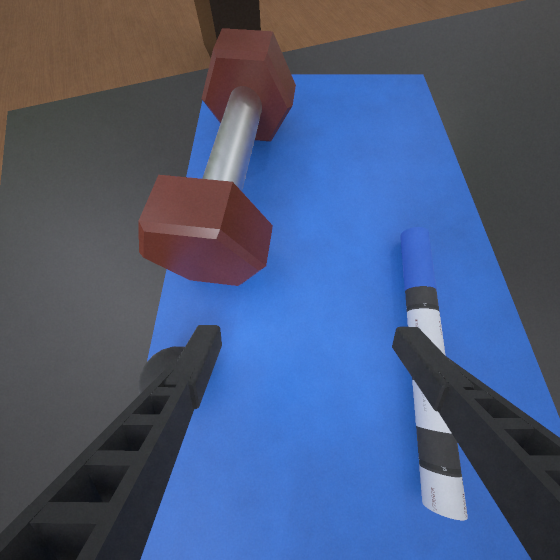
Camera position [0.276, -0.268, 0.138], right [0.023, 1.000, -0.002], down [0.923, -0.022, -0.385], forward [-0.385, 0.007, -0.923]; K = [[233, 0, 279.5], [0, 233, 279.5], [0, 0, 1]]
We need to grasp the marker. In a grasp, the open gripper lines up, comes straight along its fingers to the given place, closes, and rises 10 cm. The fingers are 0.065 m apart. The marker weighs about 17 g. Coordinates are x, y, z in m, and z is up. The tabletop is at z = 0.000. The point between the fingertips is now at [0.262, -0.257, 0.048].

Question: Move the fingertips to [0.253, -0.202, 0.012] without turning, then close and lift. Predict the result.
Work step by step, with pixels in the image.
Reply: Open fingertips: [341, 326] and [462, 327]
Their height above the table: 0.012 m
Way in: clear.
The fingers overlap it by 0.009 m from their tips.
Width at the pads: 0.015 m
Once gripped, the pads press on it about 10° from head-on.
Weight: about 17 g
Center of mass: [425, 342]
The pads can hold that.
Answer: It's held firmly, and lifts cleanly.

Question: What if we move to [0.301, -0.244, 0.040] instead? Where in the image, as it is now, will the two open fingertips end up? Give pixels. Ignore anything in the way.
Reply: [257, 452] and [444, 454]

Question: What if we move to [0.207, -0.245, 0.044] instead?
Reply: [258, 221] and [391, 222]

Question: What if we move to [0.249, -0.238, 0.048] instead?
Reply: [273, 300] and [435, 301]

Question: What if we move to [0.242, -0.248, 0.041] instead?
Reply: [250, 290] and [398, 292]
